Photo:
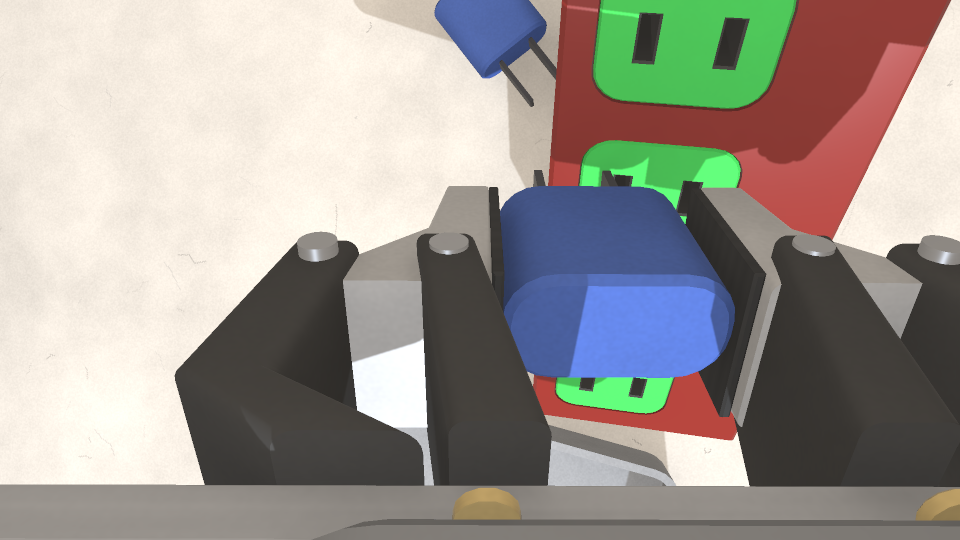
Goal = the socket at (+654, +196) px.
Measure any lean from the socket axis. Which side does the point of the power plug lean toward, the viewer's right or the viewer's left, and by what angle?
The viewer's left, 11.2°
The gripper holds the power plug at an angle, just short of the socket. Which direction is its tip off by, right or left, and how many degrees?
Left, 11.2 degrees
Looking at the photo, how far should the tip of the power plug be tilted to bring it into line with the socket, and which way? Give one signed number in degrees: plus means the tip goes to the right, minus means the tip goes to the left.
11.2°
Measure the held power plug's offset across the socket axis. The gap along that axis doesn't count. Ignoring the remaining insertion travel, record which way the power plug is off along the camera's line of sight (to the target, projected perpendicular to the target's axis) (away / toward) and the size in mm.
Toward, 3.7 mm
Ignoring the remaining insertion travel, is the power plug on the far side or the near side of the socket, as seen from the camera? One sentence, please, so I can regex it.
It is on the near side.
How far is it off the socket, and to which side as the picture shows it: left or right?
15.6 mm to the left
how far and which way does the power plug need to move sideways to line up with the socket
15.6 mm right
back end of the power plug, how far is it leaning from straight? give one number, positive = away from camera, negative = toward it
-14.6°
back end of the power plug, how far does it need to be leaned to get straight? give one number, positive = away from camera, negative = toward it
+14.6°
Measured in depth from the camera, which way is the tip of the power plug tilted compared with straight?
Away from the camera
